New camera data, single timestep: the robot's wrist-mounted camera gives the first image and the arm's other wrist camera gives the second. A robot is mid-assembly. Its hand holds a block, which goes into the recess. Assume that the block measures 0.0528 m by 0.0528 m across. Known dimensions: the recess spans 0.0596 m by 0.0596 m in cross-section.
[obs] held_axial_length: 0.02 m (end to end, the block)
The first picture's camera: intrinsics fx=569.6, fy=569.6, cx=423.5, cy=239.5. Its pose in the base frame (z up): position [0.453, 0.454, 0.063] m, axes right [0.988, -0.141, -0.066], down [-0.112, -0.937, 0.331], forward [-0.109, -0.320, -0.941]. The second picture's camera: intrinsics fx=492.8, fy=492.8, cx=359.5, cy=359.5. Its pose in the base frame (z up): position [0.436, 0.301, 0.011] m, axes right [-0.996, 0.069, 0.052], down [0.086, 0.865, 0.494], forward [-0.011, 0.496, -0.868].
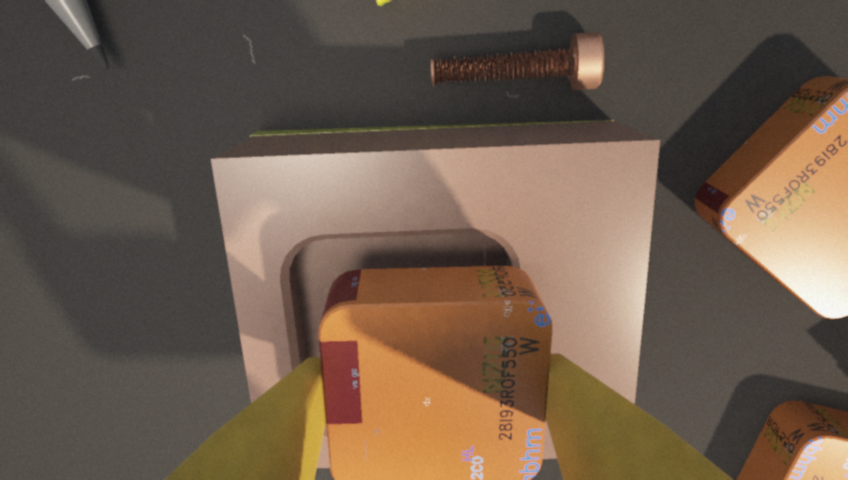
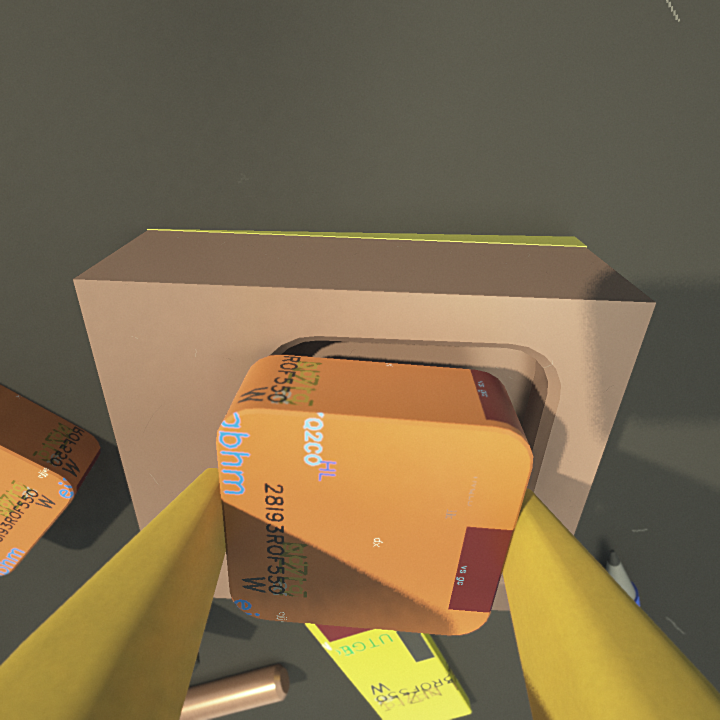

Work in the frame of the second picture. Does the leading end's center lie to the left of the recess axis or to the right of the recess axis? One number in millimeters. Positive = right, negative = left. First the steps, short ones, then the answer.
Leading end at (369, 467), recess at (401, 462)
Gap along the axis ≈ 4.7 mm
Pushed straight in, it lands at (369, 453)
Its miss has a component of 32.2 px left
Scale that way ≈ 4.38 px/mm
Offset = 32.2 / 4.38 = 7.4 mm
=> -7.4
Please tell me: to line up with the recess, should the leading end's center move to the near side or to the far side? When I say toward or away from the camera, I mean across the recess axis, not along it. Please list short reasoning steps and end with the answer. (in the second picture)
The second picture: leading end at (369, 467), recess at (401, 462)
The first picture: leading end at (432, 356), recess at (404, 340)
Let g be the gap along the axis, d the offset away from the second picture's camera, and s the offset to the right in the second picture
s ≈ -7.4 mm
In the second picture it looks 0.5 mm out along the axis: 0.66 g + 0.75 d + 0.04 s = 0.5
In the first picture it looks 3.9 mm out along the axis: 0.49 g - 0.86 d + 0.15 s = 3.9
Solving: g = 4.8 mm, d = -3.1 mm
=> Far side
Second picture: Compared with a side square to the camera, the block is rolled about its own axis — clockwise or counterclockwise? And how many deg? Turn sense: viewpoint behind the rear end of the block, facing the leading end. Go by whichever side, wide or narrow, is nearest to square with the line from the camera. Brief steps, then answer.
Across its leading end, its midline runs from (252, 457) to (486, 476)
Square to the camera, that would run from (252, 460) to (487, 473)
So it's rolled about 2° clockwise
=> 2 deg clockwise
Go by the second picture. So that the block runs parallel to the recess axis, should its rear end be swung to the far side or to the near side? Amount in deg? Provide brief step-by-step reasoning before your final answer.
Leading end at (369, 467)
20 mm back along its center line: (365, 538)
If it were straight, that would be at (368, 541)
The difference has a component of 2.6 px to the near side
At about 3.77 px/mm, that's 2.6 / 3.77 = 0.7 mm
Its rear end leans asin(0.7 / 20) = 2° that way, so its leading end points to the far side
=> 2 deg to the far side
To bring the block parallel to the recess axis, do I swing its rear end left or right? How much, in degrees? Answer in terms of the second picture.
1 deg right
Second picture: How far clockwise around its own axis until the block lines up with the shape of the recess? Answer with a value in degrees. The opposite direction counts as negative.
-2
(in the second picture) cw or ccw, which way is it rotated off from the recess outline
cw
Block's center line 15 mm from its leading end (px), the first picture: (435, 390)
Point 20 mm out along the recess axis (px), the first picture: (402, 382)
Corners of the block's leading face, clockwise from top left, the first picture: (329, 271), (533, 266), (522, 431), (341, 437)
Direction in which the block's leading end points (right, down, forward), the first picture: [-0.03, -0.36, 0.93]
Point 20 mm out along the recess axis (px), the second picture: (406, 532)
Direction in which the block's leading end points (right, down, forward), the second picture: [0.05, -0.46, 0.89]
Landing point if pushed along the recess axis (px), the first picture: (432, 347)
